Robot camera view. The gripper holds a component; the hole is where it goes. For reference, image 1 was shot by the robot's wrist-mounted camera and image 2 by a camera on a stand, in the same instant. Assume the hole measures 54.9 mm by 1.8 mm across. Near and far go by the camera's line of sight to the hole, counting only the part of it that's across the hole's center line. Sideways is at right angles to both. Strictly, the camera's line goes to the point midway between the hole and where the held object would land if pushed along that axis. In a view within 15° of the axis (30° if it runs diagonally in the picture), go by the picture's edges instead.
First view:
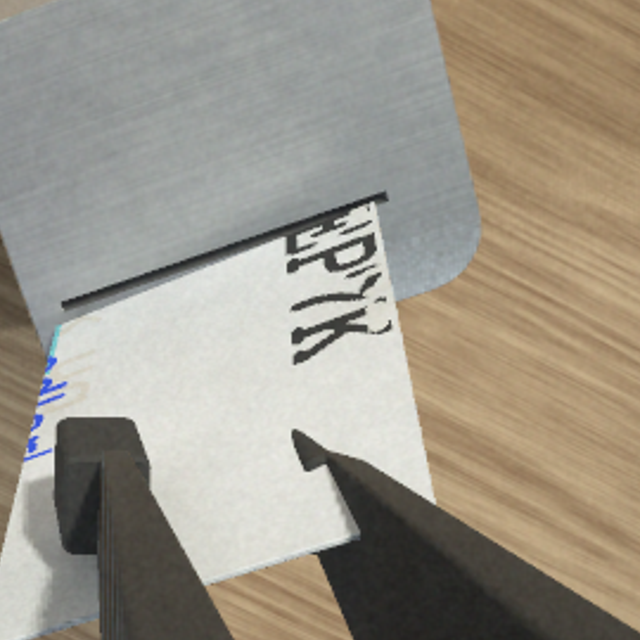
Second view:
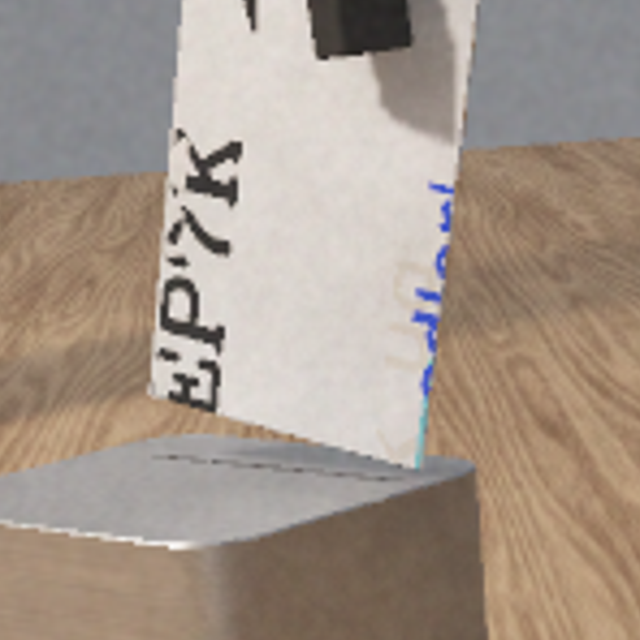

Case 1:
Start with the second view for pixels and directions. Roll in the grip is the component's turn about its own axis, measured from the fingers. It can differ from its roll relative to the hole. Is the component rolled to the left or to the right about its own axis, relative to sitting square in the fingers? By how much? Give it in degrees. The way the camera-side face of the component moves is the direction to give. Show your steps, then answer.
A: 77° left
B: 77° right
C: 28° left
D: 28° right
Across its tip, its midline runs from [157, 397] to [413, 468]
Square in the fingers, that would run from [217, 393] to [353, 474]
So it's rolled about 28° to the right
So: D
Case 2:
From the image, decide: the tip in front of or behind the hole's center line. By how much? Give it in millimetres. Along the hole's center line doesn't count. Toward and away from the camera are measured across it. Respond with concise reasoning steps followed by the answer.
The second view: tip at [281, 431], hole at [272, 467]
The first view: tip at [209, 268], hole at [221, 252]
Let g be the gap along the axis, d the offset away from the second view's camera, and s the offset to the right in the second view
s ≈ 2.0 mm
In the second view it looks 5.6 mm out along the axis: 0.98 g + 0.19 d = 5.6
In the first view it looks 1.4 mm out along the axis: 0.29 g + 0.77 d + 0.56 s = 1.4
Solving: g = 6.1 mm, d = -1.9 mm
So: 1.9 mm in front
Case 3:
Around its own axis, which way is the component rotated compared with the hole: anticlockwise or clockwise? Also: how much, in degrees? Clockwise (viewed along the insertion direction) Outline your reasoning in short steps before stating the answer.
Across its tip, its midline runs from [157, 397] to [413, 468]
Matched to the hole, that would run from [169, 395] to [402, 470]
So it's rolled about 6° anticlockwise
So: 6° anticlockwise
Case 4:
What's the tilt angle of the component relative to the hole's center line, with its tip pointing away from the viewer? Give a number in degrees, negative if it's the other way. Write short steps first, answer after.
If it were straight, the component would be seen about 80° from end-on
It's seen about 77° from end-on
Its tail end leans 80 - 77 = 3° toward the viewer, so its tip points away from the viewer
So: 3
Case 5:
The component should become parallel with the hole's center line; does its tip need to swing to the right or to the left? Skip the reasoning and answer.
Right
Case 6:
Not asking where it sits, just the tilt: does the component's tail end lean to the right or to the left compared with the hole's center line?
Right
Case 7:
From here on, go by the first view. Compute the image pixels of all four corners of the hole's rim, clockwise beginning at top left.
[63, 301], [382, 191], [385, 202], [66, 311]
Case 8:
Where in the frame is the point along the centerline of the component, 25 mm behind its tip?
[205, 339]
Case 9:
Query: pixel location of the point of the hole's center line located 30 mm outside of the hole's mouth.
[248, 307]
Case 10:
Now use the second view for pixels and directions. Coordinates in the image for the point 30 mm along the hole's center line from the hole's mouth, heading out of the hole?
[254, 281]
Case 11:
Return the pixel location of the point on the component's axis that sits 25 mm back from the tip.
[297, 276]
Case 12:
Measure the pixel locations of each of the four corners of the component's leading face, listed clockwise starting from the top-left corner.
[155, 397], [159, 396], [415, 468], [411, 469]
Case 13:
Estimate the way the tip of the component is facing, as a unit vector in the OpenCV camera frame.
[-0.13, 0.93, 0.34]
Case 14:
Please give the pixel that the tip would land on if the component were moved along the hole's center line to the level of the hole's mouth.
[285, 468]
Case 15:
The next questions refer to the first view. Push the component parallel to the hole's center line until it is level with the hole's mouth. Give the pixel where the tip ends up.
[204, 258]
